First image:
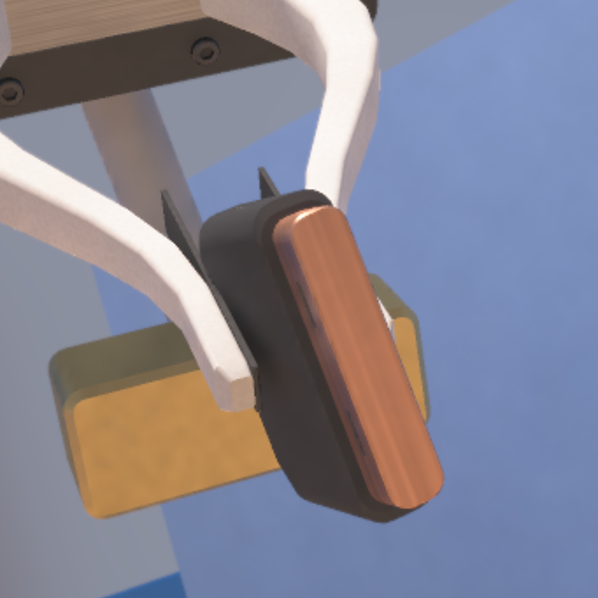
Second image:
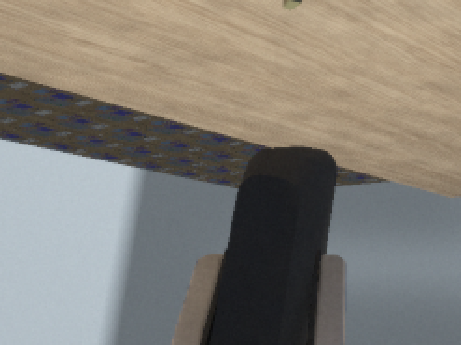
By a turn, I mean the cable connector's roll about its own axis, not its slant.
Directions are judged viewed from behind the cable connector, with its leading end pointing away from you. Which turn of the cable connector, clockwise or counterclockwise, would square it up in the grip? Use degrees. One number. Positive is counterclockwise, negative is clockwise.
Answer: 8
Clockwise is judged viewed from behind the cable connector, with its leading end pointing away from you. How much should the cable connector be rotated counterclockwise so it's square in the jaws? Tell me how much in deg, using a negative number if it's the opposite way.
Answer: 8
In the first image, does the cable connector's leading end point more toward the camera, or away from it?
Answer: Toward
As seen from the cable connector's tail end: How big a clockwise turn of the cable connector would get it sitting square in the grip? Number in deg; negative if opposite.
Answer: -8
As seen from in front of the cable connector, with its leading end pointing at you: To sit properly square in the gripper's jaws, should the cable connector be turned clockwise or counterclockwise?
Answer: Clockwise
